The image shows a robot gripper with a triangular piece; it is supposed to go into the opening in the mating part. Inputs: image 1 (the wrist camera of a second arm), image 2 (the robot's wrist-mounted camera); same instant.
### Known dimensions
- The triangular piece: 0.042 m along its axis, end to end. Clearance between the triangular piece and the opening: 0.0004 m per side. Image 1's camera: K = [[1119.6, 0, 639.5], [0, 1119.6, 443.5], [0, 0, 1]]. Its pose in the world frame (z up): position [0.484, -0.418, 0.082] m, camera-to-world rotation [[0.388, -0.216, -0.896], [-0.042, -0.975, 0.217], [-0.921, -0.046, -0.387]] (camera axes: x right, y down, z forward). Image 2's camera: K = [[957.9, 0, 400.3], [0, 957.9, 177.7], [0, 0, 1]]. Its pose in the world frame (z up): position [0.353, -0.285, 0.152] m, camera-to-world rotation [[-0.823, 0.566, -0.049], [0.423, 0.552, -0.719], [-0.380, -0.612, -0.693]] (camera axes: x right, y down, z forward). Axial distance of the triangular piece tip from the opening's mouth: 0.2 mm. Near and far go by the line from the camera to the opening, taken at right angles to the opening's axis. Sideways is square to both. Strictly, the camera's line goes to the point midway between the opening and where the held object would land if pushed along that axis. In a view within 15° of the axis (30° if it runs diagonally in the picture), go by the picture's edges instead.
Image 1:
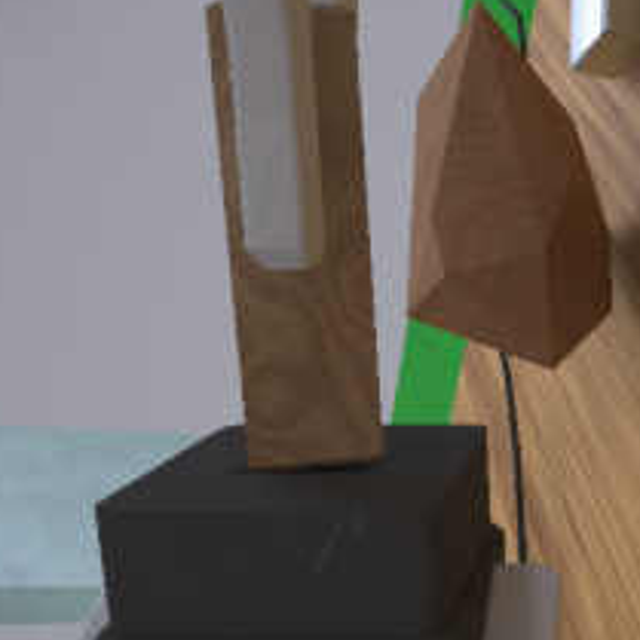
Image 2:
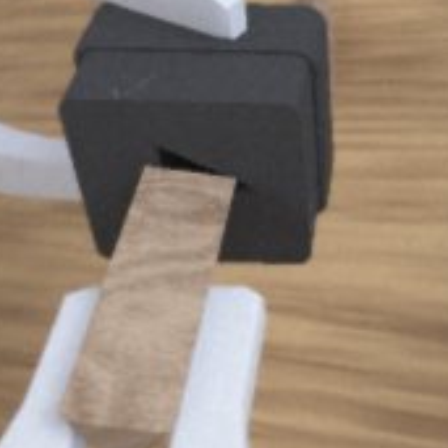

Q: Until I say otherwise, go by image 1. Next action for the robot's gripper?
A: Twist the triangular piece 21° clockwise, as seen from its tail end. Then push it straight in.
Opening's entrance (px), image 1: x=315, y=461
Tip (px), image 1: x=315, y=459
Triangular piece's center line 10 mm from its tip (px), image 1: x=307, y=360
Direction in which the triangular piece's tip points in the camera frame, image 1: [0.01, 0.97, 0.24]
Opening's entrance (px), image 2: x=192, y=187
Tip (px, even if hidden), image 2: x=191, y=188
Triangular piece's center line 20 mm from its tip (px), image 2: x=160, y=292
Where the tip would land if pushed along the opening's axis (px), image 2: x=191, y=187
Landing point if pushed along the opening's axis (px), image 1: x=315, y=461

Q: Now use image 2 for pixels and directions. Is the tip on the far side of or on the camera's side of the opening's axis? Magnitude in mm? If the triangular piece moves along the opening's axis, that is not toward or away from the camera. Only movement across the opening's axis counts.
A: 0.1 mm to the far side
